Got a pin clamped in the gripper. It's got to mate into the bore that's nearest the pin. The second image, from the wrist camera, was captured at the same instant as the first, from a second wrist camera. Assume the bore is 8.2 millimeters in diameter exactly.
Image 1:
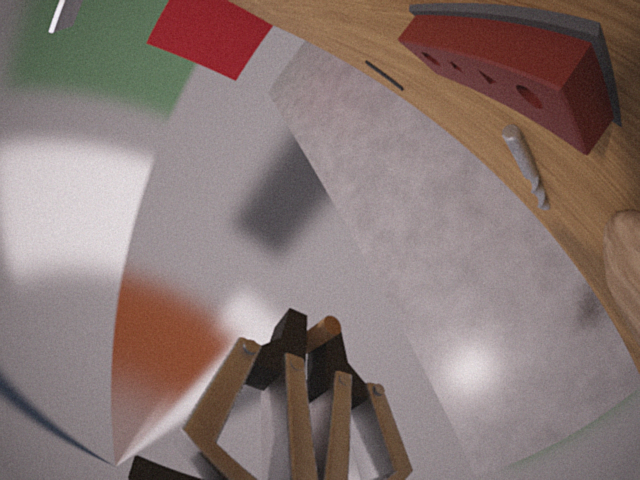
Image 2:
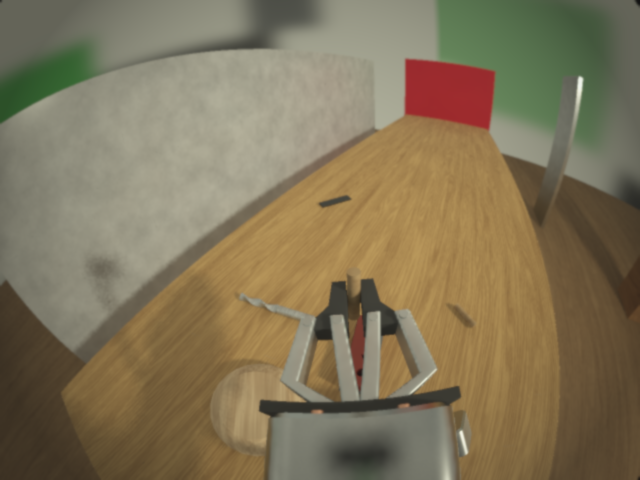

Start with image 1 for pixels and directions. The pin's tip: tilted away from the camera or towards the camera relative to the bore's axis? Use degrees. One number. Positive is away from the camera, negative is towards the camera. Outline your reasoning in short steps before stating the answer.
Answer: If it were straight, the pin would be seen about 131° from end-on
It's seen about 134° from end-on
Its tail end leans 134 - 131 = 3° away from the camera, so its tip points towards the camera
Answer: -3

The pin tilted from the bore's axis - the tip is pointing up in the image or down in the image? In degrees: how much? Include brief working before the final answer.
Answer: Tip at (332, 324)
10 mm back along its center line: (316, 336)
If it were straight, that would be at (317, 338)
The difference has a component of 2.4 px up in the image
At about 2.71 px/mm, that's 2.4 / 2.71 = 0.9 mm
Its tail end leans asin(0.9 / 10) = 5° that way, so its tip points down in the image
Answer: 5 degrees down

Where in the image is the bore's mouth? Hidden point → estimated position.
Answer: (529, 96)

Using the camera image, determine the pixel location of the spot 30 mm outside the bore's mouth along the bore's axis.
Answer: (456, 186)

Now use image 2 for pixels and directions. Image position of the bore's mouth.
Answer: (360, 372)

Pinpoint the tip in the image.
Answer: (353, 316)

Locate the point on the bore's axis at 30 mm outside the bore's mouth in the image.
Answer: (360, 358)

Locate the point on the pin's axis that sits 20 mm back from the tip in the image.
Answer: (353, 292)

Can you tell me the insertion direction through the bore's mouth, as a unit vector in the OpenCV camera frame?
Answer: [0.15, 0.80, 0.59]

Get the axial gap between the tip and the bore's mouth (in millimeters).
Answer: 89.8

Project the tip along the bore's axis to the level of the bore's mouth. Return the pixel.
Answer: (357, 372)

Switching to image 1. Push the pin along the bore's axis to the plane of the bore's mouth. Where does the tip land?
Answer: (536, 105)

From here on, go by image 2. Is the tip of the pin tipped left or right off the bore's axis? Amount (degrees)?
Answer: 3 degrees left

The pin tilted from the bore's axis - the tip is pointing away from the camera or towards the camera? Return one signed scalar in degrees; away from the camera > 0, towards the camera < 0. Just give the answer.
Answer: -5

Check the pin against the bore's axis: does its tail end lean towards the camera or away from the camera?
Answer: away
